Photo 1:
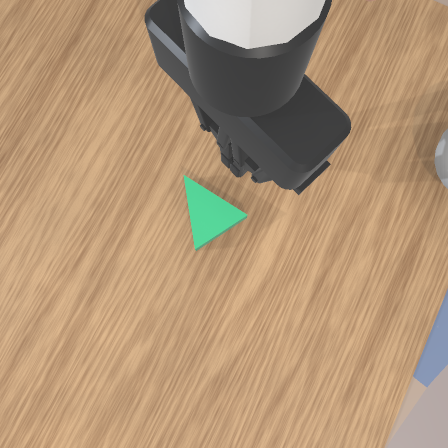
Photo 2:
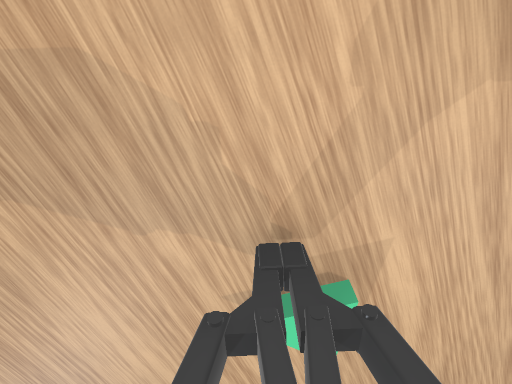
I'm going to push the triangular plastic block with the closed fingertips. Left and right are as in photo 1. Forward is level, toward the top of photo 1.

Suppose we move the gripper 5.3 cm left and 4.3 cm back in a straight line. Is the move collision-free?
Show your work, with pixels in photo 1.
Path of the gripper's tip: [235, 163] to [158, 224]
Height above the table: 0.5 cm to 0.5 cm
After 2.1 cm, a finger hits the triangular plastic block at [213, 193].
Answer: No.
